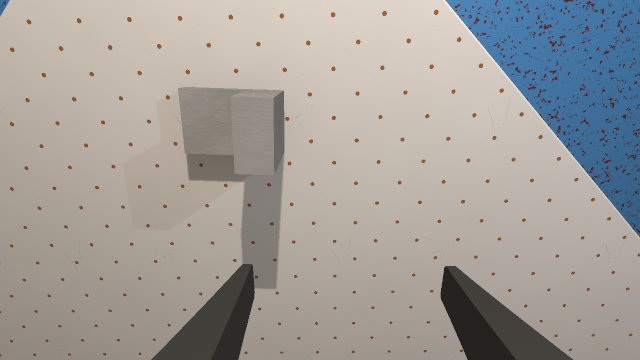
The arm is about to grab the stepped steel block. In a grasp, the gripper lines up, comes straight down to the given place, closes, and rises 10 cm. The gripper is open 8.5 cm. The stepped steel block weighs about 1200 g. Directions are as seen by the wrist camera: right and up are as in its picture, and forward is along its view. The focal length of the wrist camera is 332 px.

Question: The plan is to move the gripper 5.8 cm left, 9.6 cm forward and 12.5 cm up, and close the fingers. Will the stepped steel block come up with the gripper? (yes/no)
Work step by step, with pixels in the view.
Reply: Open fingertips: [201, 72] and [316, 72]
Their height above the table: 3.4 cm
Way in: clear.
Between the pads: nothing. They close 0.6 cm to the side of it.
Answer: no
